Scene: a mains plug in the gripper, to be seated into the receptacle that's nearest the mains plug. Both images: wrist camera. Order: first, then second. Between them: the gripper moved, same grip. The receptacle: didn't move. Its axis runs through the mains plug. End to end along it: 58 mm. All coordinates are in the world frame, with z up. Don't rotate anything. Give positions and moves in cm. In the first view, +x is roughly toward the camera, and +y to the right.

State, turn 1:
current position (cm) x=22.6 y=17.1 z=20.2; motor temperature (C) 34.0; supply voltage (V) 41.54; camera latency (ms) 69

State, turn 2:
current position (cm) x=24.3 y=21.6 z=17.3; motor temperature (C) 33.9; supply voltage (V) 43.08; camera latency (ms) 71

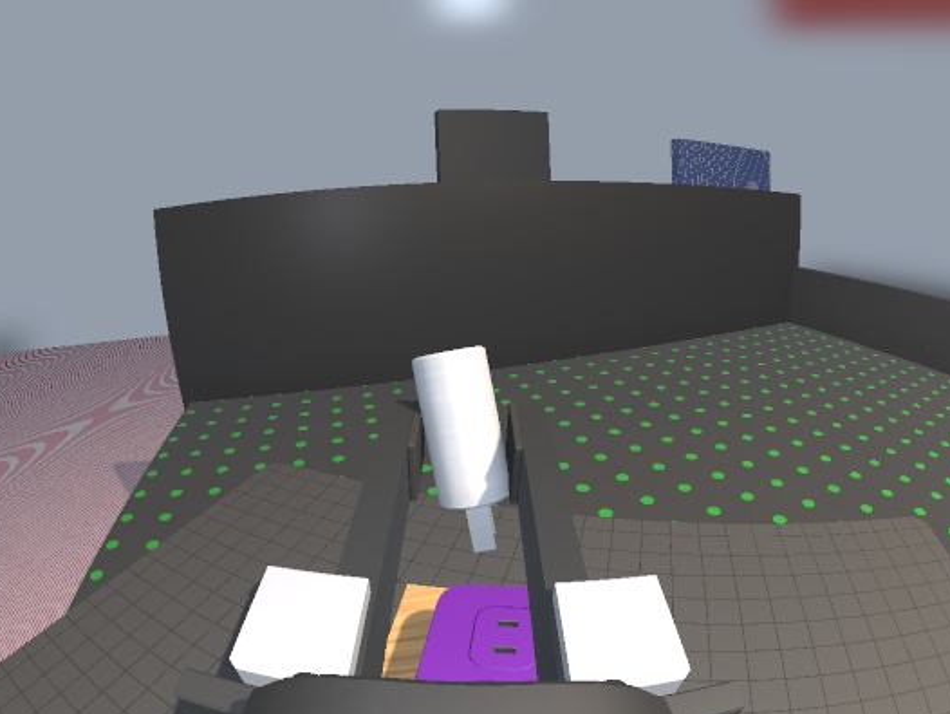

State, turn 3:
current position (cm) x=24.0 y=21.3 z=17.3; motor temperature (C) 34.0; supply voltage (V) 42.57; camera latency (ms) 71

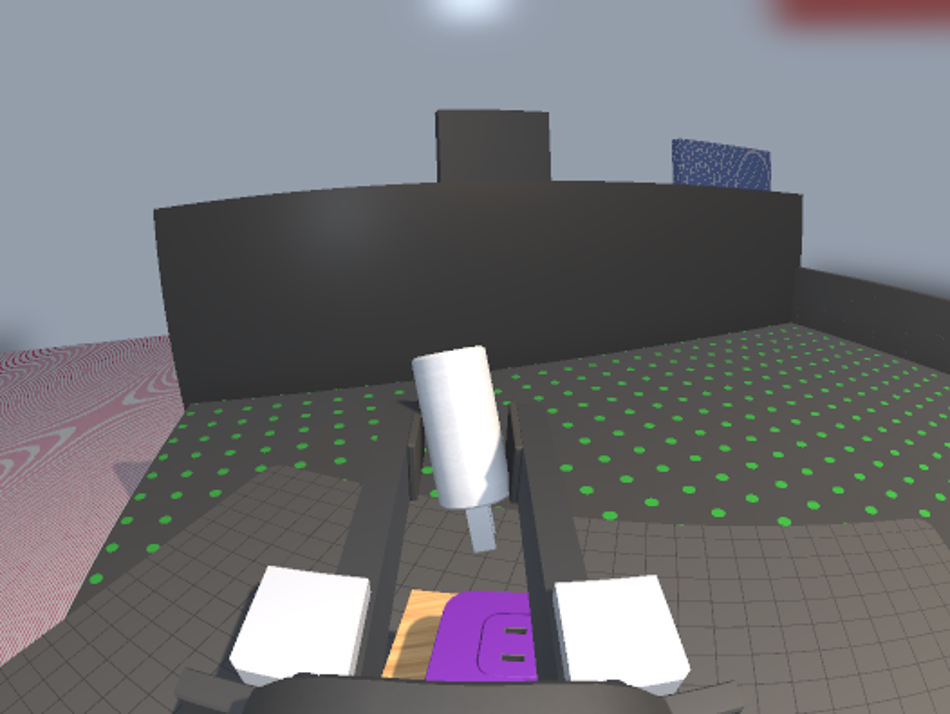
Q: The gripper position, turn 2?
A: x=24.3 y=21.6 z=17.3

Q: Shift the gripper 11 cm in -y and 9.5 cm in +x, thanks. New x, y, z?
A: x=33.5 y=10.3 z=17.3
